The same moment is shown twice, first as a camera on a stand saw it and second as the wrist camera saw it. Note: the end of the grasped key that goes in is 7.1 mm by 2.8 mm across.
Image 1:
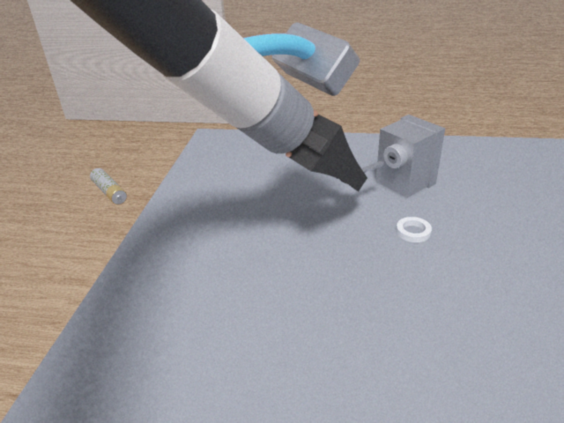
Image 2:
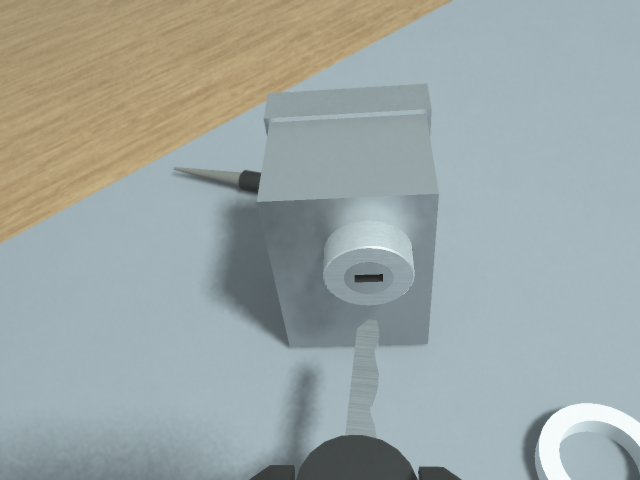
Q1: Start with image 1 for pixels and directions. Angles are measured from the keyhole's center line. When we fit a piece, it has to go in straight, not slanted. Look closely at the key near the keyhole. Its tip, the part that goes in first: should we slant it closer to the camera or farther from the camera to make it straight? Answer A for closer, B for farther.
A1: B

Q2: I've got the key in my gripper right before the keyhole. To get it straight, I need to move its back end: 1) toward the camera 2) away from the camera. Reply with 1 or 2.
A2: 1

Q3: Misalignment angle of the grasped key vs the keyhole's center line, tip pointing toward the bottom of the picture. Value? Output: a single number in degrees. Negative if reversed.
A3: +3.8

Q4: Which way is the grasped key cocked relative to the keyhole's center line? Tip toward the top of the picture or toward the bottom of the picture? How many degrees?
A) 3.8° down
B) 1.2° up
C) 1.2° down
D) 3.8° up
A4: A

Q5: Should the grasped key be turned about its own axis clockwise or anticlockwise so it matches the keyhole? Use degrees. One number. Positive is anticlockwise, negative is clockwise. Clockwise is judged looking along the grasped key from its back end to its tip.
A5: +2.5

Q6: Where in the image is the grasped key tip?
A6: (383, 163)

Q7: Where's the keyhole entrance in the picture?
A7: (392, 157)

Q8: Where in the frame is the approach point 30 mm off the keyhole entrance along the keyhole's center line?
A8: (372, 167)

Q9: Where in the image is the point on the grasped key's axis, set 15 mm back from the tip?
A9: (372, 167)

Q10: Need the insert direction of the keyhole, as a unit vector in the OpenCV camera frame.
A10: [0.78, -0.38, 0.49]

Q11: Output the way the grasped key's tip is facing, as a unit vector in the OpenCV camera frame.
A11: [0.84, -0.34, 0.42]

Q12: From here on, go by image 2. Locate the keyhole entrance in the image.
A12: (368, 278)

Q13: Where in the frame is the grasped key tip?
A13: (372, 323)

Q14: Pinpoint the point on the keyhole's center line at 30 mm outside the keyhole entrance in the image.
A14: (371, 378)

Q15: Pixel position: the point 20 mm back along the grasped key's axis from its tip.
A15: (365, 395)

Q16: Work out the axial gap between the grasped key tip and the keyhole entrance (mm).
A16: 13.9

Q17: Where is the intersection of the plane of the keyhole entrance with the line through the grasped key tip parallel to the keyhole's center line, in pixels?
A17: (370, 279)

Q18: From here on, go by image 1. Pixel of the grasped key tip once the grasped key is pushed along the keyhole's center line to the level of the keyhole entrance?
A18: (392, 158)
